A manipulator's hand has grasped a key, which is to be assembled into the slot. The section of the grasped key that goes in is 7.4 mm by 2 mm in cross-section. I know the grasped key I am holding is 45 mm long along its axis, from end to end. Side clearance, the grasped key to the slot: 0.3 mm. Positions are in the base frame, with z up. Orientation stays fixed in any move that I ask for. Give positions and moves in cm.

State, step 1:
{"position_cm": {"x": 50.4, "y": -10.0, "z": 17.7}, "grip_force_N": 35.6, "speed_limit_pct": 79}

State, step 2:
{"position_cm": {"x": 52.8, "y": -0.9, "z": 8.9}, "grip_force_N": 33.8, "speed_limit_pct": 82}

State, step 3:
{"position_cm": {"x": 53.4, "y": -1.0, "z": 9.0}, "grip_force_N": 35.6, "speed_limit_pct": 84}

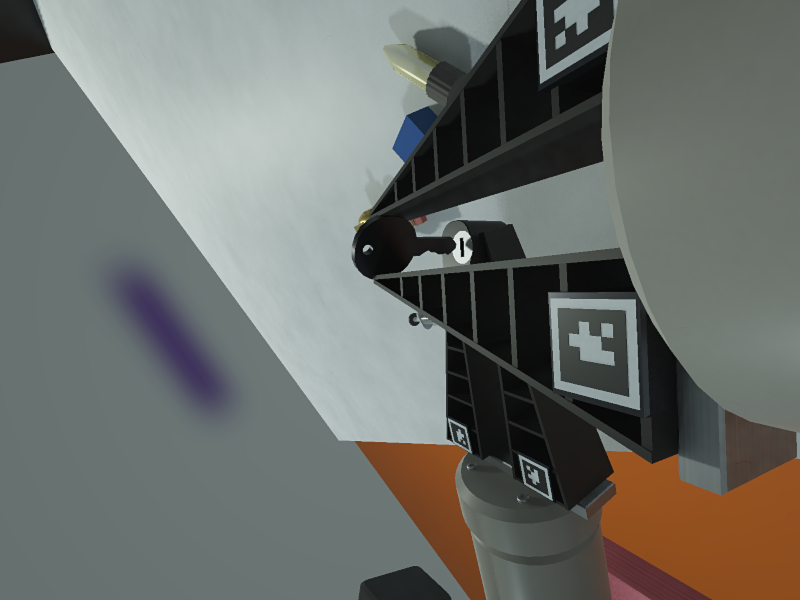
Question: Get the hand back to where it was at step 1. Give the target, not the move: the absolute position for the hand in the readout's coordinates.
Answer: {"x": 50.4, "y": -10.0, "z": 17.7}
